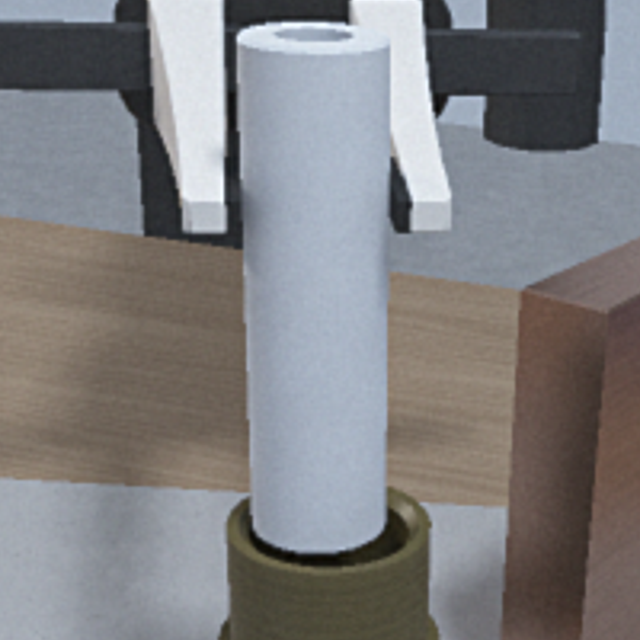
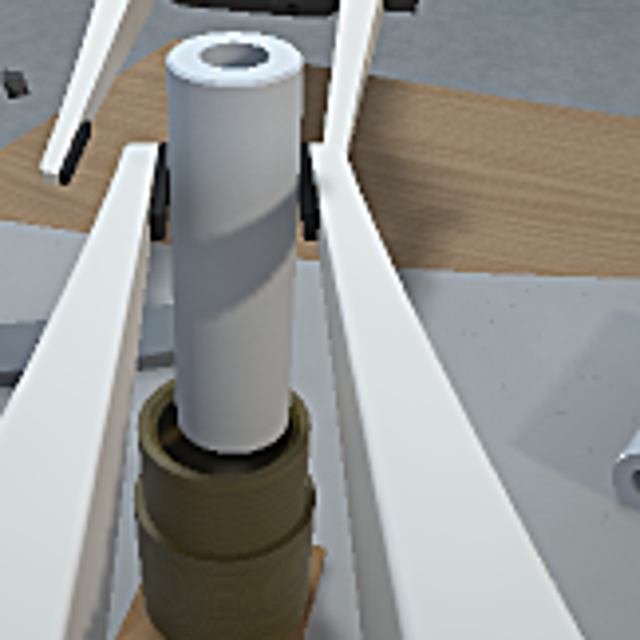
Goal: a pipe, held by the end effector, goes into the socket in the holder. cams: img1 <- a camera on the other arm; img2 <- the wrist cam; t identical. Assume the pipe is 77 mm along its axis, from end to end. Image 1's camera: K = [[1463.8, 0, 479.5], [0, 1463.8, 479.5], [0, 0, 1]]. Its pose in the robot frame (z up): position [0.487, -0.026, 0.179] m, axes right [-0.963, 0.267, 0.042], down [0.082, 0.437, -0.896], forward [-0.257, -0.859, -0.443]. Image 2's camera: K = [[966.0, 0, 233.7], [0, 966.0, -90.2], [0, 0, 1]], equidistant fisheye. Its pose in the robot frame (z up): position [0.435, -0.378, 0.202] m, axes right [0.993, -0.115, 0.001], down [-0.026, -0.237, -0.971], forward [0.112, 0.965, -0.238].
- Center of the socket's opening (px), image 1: (329, 522)
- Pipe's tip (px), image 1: (319, 520)
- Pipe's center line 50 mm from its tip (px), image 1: (315, 224)
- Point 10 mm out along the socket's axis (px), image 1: (328, 468)
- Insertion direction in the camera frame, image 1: [-0.04, 0.90, 0.44]
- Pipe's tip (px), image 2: (233, 414)
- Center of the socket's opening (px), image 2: (224, 422)
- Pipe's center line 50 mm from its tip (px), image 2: (234, 203)
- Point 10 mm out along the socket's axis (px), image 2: (223, 385)
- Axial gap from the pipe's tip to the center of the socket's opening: 0.11 cm
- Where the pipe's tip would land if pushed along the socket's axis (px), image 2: (233, 418)
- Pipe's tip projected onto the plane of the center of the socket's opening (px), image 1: (319, 526)

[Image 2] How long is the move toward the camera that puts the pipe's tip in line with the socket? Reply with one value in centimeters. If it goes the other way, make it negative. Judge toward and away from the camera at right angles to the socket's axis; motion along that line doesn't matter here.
+0.11

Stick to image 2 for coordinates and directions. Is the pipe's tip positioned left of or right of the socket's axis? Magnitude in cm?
Right, 0.17 cm

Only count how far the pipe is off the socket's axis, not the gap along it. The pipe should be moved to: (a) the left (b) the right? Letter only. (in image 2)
a

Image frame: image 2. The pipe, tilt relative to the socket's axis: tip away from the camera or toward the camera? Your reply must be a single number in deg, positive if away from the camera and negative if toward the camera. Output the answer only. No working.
0

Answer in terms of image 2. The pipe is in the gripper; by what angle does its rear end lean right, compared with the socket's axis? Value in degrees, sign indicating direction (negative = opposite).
0

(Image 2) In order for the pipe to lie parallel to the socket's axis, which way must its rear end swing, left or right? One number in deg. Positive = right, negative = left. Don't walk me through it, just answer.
0
